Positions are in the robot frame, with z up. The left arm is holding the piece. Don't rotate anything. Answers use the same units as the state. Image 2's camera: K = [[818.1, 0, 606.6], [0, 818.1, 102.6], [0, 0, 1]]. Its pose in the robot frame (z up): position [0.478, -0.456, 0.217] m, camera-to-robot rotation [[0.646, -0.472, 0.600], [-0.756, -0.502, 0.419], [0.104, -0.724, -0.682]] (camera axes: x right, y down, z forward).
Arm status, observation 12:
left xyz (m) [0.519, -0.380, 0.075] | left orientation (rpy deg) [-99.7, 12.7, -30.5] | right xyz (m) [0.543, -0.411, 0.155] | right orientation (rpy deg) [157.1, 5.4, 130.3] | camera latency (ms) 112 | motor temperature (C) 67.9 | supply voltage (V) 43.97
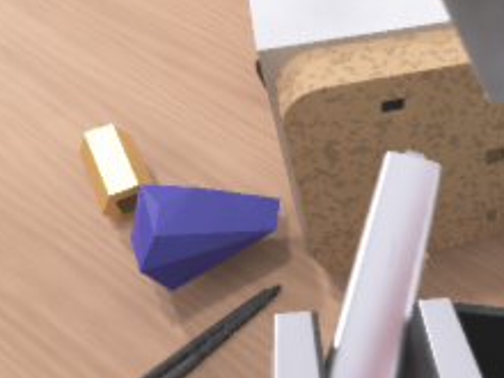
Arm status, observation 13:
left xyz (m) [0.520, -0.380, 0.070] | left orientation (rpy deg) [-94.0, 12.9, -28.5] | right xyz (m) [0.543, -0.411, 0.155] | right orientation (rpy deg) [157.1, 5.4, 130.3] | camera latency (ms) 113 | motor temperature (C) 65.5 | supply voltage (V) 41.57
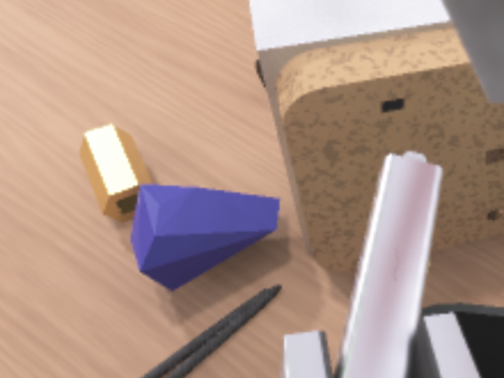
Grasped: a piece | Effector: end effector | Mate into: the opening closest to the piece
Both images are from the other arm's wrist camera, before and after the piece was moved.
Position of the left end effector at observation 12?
[0.519, -0.380, 0.075]
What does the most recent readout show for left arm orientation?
[-94.0, 12.9, -28.5]
